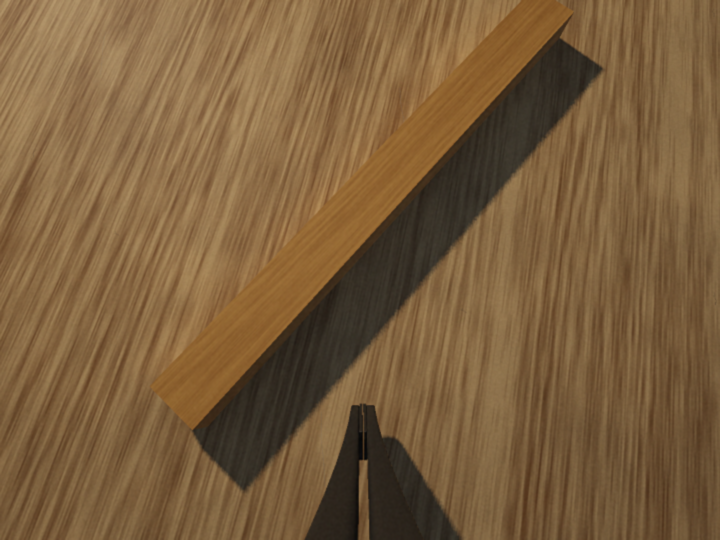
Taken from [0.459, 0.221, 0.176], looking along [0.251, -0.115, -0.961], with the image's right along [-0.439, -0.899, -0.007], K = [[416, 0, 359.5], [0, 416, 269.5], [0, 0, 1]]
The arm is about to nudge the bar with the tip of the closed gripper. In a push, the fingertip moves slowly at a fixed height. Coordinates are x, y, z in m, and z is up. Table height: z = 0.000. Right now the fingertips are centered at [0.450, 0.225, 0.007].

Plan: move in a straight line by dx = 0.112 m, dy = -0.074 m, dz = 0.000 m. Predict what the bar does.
It slides along with almost no turn.

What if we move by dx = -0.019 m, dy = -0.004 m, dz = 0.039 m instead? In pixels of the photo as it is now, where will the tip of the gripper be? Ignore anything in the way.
[405, 478]
